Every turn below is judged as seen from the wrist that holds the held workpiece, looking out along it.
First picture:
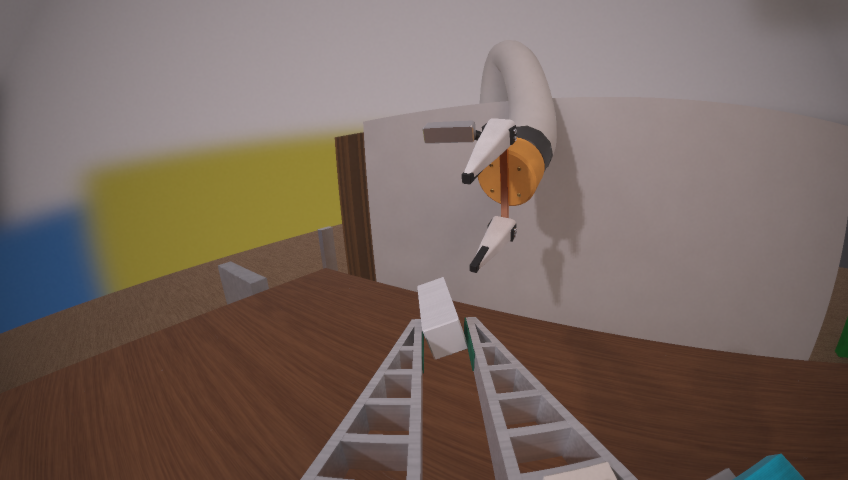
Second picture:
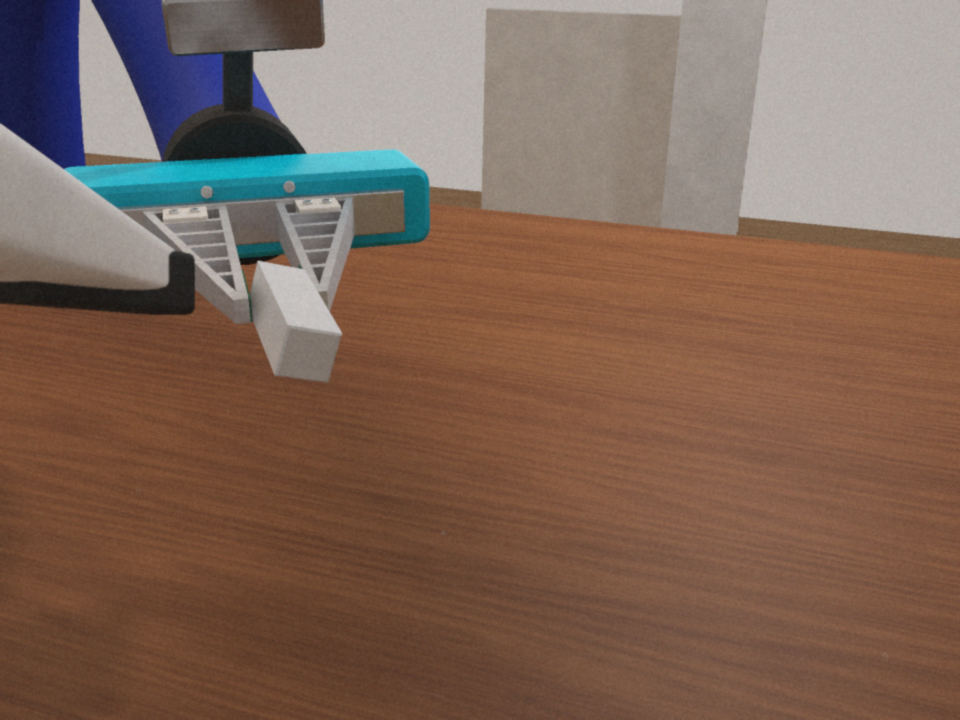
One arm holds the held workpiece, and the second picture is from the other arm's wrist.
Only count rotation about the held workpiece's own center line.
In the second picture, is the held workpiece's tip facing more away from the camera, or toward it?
Toward

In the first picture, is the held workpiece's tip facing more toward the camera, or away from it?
Away

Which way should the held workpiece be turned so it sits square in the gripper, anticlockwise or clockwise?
Clockwise
